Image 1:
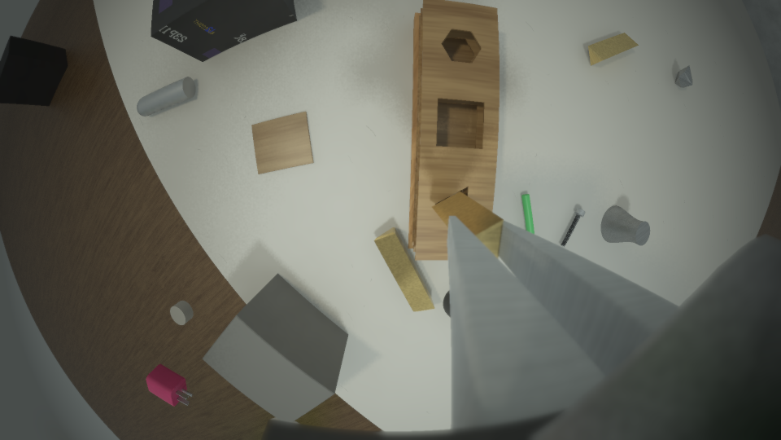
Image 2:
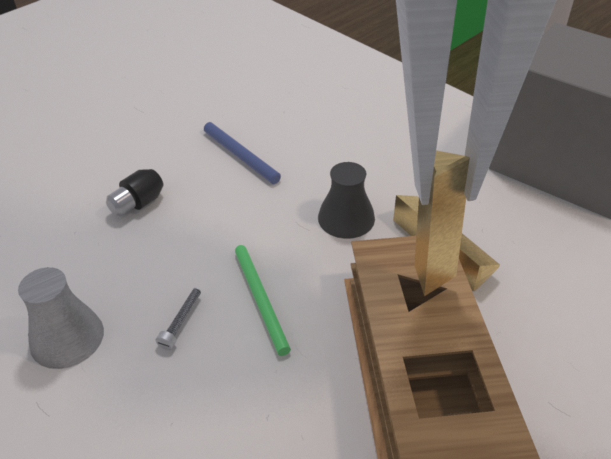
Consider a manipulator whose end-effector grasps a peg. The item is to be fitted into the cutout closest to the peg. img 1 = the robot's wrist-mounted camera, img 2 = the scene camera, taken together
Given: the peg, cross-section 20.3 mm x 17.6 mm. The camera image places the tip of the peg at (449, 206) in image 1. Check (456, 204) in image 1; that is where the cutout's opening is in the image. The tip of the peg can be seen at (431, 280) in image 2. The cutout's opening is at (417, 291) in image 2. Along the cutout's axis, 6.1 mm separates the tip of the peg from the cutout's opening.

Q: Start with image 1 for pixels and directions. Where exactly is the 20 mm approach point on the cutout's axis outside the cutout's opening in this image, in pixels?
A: (463, 211)
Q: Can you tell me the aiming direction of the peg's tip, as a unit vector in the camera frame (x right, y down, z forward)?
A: [-0.04, -0.25, 0.97]
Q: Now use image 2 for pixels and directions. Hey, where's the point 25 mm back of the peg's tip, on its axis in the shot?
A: (435, 241)
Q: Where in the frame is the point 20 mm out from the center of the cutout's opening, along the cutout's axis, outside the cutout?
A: (421, 260)
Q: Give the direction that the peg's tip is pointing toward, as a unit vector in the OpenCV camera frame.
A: [0.06, 0.75, 0.65]
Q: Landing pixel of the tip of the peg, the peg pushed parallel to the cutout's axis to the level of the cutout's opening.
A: (430, 289)
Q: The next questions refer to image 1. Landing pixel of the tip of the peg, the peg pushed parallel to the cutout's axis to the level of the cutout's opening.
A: (447, 204)
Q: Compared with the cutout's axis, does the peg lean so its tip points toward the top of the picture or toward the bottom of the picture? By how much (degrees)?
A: 0 degrees
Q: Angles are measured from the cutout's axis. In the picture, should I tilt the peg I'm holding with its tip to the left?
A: No
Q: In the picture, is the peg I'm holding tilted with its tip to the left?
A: Yes
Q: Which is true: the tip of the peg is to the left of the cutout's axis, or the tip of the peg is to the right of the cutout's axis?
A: left
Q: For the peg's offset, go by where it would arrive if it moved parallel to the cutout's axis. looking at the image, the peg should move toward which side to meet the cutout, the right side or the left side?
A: the right side
